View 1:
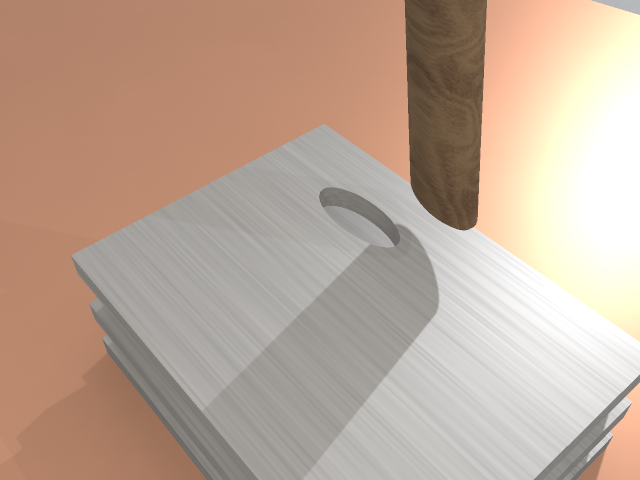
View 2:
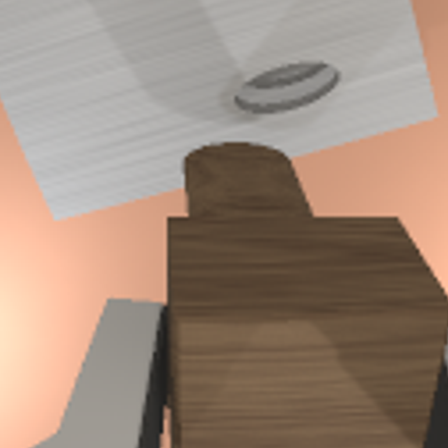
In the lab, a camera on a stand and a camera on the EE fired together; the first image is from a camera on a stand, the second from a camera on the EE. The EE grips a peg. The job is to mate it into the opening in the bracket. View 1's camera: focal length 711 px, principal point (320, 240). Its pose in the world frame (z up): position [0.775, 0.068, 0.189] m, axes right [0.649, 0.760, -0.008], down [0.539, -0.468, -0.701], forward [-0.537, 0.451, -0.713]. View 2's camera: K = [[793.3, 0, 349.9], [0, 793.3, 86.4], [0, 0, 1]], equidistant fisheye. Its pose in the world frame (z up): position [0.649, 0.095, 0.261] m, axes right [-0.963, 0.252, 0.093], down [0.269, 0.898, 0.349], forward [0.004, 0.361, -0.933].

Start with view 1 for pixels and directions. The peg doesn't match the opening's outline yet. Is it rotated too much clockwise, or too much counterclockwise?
It's rotated too much clockwise.
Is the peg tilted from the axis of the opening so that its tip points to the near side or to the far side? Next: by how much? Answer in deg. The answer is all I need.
5° to the near side
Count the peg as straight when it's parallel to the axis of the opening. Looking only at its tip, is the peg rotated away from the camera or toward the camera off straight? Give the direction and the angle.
Toward the camera, 5°
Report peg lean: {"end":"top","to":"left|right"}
{"end":"top","to":"left"}
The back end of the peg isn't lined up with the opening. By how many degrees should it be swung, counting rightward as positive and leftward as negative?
+6°
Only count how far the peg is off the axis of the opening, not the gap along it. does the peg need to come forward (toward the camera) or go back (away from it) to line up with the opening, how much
back, 2 mm
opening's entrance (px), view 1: (358, 216)
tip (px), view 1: (442, 200)
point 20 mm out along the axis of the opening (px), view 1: (360, 162)
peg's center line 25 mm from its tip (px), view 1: (442, 121)
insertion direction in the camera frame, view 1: [0.01, 0.70, 0.71]
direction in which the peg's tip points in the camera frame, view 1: [0.11, 0.77, 0.63]
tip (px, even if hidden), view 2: (237, 162)
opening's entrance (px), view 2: (287, 88)
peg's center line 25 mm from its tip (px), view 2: (246, 200)
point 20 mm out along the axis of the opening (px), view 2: (288, 114)
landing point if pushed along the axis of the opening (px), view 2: (238, 146)
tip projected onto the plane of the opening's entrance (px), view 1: (438, 229)
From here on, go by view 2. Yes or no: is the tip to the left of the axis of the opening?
yes
